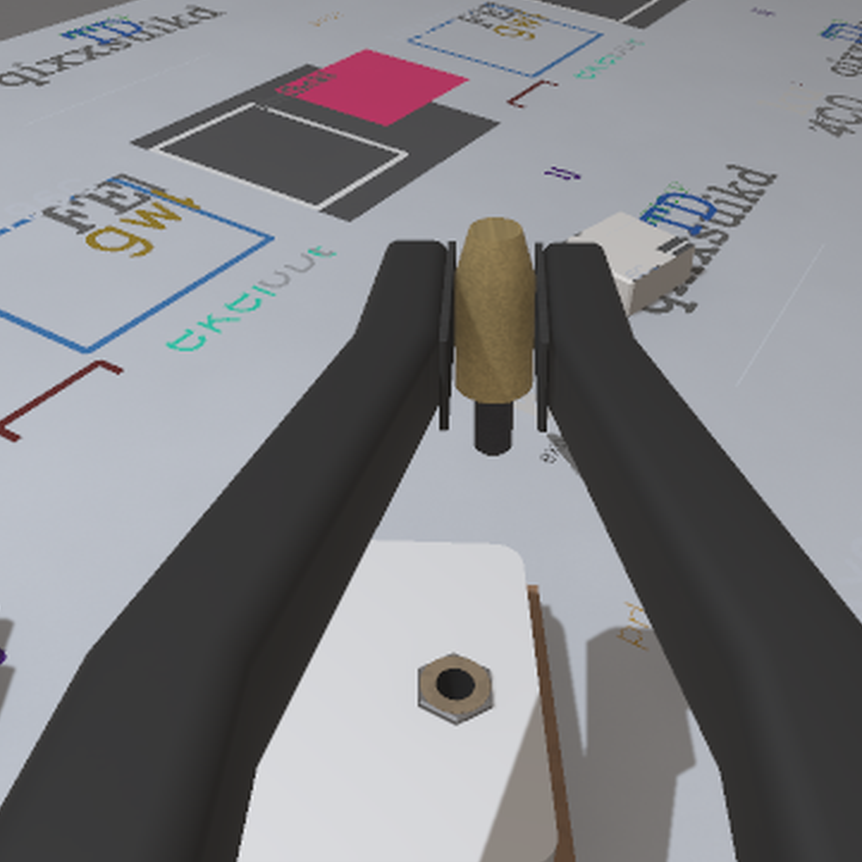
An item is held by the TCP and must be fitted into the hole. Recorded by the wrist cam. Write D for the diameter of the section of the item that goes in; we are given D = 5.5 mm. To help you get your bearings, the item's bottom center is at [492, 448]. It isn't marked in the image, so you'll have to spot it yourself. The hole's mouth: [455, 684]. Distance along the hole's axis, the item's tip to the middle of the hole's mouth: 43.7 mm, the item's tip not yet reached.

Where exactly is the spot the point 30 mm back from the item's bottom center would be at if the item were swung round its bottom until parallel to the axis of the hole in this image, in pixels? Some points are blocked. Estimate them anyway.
[517, 263]
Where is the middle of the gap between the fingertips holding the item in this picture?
[495, 282]
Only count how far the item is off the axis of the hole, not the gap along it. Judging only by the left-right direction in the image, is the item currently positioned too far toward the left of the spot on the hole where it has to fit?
No
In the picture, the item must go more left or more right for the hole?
More left
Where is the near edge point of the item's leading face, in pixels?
[491, 456]
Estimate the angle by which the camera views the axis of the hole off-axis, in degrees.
42 degrees
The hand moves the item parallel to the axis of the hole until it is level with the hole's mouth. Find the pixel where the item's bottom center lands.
[462, 675]
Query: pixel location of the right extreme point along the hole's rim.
[475, 686]
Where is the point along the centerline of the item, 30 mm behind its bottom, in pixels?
[495, 258]
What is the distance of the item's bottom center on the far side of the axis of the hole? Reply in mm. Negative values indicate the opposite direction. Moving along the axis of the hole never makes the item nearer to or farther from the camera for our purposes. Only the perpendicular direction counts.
+2
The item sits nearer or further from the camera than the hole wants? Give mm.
Further, 2 mm.
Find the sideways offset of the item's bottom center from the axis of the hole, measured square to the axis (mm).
2 mm
